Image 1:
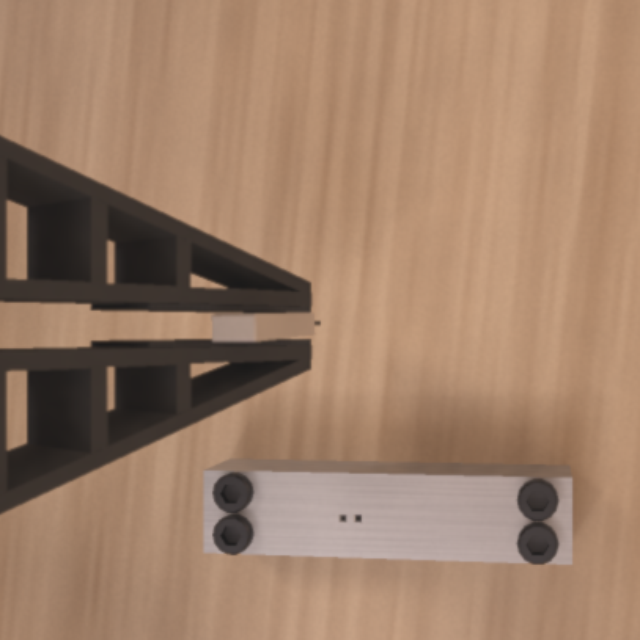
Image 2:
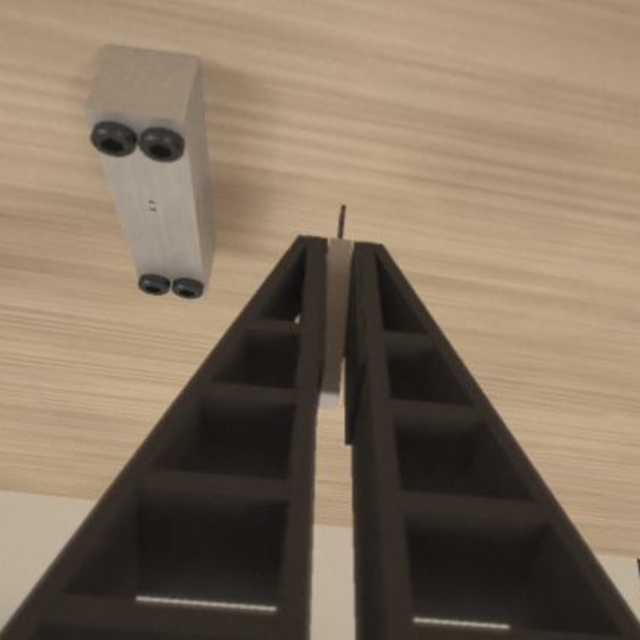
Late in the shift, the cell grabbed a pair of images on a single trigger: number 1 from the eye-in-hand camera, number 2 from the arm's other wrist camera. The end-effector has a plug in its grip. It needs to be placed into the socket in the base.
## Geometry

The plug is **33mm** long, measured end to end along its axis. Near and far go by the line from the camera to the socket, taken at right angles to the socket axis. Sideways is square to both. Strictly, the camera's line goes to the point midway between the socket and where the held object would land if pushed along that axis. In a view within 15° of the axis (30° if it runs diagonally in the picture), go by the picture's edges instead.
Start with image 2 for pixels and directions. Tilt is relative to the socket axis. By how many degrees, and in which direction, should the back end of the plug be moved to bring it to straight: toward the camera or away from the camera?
3°, away from the camera
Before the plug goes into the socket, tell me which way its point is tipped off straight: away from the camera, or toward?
Away
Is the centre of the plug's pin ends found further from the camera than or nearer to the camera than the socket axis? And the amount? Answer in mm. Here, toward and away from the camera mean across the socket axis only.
9 mm nearer
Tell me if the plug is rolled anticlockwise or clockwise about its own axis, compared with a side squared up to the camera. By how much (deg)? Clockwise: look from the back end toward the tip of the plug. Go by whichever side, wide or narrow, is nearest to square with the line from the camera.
Hard to tell from this view: probably between 27° clockwise and 9° anticlockwise. A closer look or another angle would help.
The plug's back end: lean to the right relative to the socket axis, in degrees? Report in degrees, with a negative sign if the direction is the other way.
-1
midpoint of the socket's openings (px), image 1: [350, 518]
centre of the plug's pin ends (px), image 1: [311, 322]
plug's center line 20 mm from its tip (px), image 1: [267, 325]
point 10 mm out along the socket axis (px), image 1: [336, 532]
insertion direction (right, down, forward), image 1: [0.12, -0.01, 0.99]
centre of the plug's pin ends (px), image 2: [342, 210]
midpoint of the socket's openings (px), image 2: [152, 206]
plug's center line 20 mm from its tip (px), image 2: [332, 319]
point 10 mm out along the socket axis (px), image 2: [139, 258]
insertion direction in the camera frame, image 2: [0.07, -0.84, 0.54]
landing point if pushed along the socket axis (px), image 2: [342, 209]
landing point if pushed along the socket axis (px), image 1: [311, 322]
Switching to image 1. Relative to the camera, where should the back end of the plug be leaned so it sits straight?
Toward the camera
